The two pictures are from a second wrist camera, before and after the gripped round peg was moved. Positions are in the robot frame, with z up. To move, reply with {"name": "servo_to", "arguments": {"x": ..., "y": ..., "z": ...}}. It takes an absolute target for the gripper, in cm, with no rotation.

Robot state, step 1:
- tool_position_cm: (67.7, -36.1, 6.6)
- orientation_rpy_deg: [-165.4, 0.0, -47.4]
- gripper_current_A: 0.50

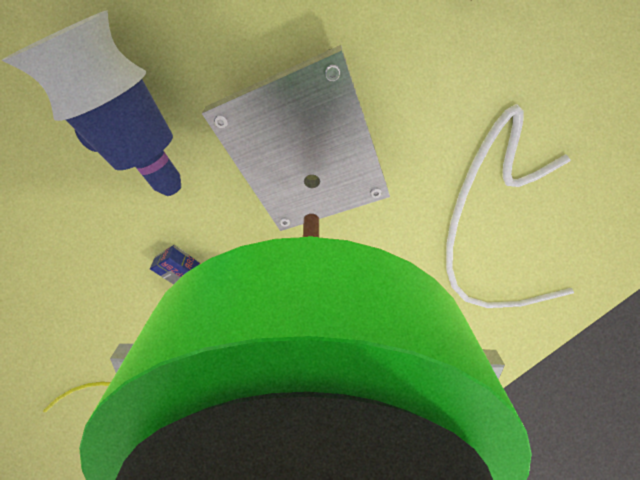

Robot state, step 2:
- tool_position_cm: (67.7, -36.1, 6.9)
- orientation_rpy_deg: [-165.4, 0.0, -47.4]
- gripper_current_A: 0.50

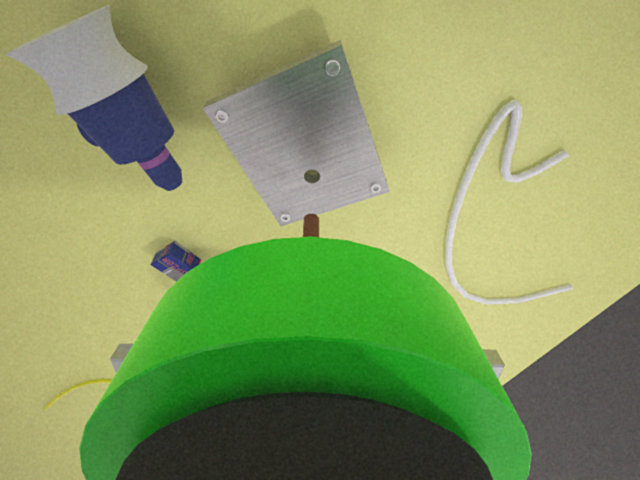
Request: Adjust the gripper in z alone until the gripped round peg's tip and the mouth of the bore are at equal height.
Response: {"name": "servo_to", "arguments": {"x": 67.7, "y": -36.1, "z": 4.6}}
